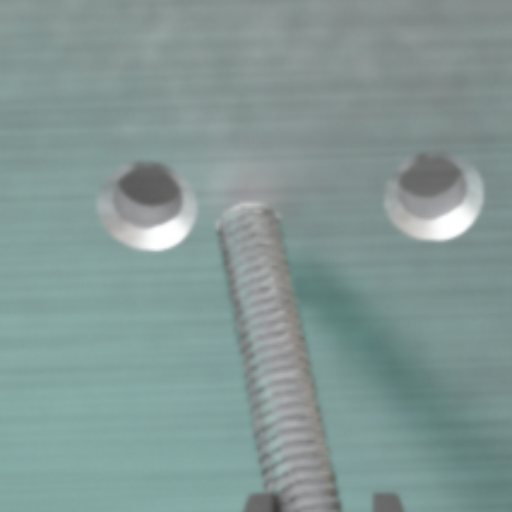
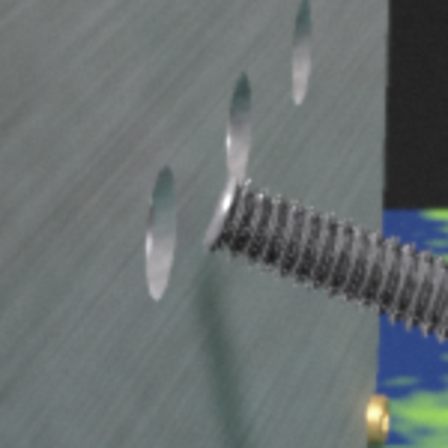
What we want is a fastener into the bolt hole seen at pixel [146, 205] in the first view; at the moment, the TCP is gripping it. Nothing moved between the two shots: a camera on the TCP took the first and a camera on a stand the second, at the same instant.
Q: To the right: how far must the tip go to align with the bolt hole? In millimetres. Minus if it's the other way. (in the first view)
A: -12.2
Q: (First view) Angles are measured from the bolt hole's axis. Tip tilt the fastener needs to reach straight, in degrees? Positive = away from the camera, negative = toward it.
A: +19°
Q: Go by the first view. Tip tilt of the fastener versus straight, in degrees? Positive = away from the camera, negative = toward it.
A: -19°
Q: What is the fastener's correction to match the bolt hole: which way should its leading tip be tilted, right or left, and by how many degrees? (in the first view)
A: Right, 10 degrees
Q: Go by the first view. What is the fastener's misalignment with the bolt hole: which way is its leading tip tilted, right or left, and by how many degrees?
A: Left, 10 degrees
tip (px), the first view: (248, 223)
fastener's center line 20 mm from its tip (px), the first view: (274, 356)
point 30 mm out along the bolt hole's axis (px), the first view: (128, 344)
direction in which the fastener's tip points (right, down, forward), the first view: [-0.17, -0.79, 0.59]
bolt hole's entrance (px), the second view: (161, 232)
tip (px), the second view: (216, 212)
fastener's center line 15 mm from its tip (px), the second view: (367, 269)
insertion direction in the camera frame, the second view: [-0.97, -0.06, 0.23]
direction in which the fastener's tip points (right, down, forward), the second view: [-0.93, -0.36, 0.00]
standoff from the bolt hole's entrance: 2.4 mm
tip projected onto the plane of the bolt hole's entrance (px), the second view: (190, 210)
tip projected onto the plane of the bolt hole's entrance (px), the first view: (248, 213)
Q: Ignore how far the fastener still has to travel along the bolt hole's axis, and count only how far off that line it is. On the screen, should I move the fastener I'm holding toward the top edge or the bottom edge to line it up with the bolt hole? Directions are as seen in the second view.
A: bottom
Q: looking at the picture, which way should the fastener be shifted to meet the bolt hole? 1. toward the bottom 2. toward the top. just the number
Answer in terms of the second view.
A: 1
